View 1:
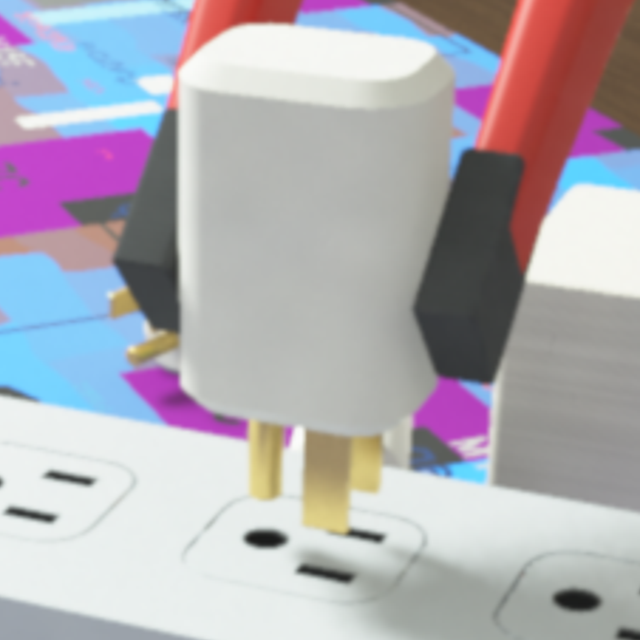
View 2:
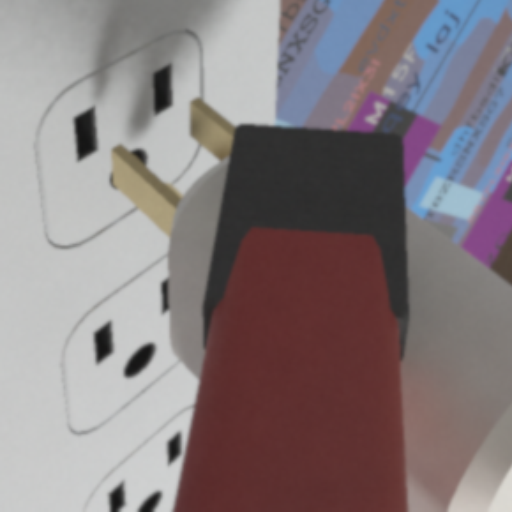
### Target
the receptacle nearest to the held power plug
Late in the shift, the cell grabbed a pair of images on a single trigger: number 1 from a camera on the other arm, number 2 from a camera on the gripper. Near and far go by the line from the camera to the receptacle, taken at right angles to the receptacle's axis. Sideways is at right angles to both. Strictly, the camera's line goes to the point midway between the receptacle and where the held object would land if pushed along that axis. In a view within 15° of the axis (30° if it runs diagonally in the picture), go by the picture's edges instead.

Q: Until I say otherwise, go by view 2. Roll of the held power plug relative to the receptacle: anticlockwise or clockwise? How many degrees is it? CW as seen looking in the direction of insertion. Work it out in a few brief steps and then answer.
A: Across its tip, its midline runs from x=112, y=193 to x=196, y=139
Matched to the receptacle, that would run from x=112, y=193 to x=196, y=139
So it's rolled about 0°
So: 0°
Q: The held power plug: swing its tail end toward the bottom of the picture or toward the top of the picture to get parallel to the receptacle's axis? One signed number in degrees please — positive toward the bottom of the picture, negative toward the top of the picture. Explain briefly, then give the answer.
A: Tip at x=156, y=165
50 mm back along its center line: x=442, y=422
If it were straight, that would be at x=443, y=420
The difference has a component of 1.9 px toward the bottom of the picture
At about 10.03 px/mm, that's 1.9 / 10.03 = 0.2 mm
Its tail end leans asin(0.2 / 50) = 0° that way
So: 0
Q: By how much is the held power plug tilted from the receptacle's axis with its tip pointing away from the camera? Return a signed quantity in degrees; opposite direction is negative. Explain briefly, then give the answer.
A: If it were straight, the held power plug would be seen about 56° from end-on
It's seen about 56° from end-on
Its tail end leans 56 - 56 = 0°
So: 0
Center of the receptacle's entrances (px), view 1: x=306, y=546
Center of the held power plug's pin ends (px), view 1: x=305, y=503
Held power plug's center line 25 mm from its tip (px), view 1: x=310, y=328
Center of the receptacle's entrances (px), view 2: x=127, y=138
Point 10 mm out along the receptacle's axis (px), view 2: x=171, y=178
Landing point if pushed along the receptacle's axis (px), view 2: x=127, y=140
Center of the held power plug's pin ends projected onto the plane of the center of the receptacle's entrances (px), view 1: x=304, y=546
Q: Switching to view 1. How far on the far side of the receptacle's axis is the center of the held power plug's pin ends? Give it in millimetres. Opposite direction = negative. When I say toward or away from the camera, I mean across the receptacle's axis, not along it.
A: 0.1
